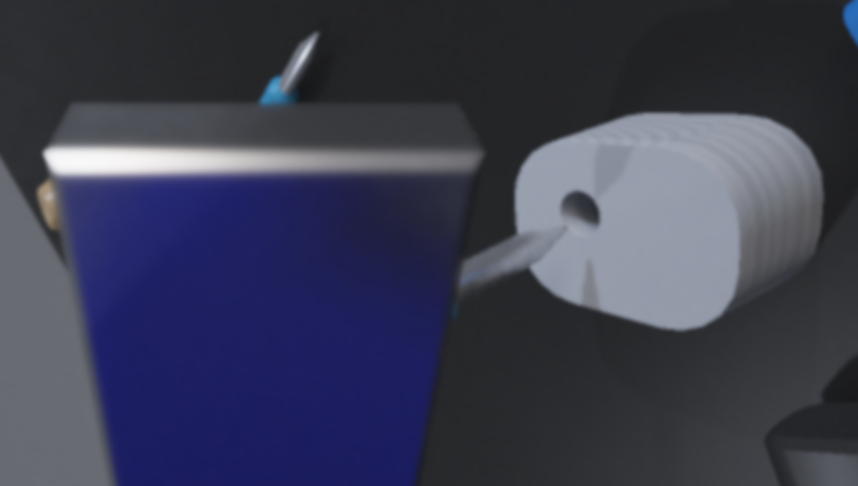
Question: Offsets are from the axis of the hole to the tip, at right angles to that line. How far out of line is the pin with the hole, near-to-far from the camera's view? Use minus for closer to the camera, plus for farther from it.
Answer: -1.1 mm

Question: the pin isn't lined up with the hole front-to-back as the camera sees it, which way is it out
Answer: forward, toward the camera

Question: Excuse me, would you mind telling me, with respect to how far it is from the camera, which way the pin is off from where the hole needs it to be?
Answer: Too near the camera

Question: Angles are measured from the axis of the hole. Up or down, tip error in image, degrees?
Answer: Up 4°

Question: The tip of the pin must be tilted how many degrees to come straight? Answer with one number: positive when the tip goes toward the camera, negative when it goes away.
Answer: -3°

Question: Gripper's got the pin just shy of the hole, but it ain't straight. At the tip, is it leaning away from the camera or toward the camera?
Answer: Toward

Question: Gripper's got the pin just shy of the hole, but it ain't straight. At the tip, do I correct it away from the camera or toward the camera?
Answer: Away

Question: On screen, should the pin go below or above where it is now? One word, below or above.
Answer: above
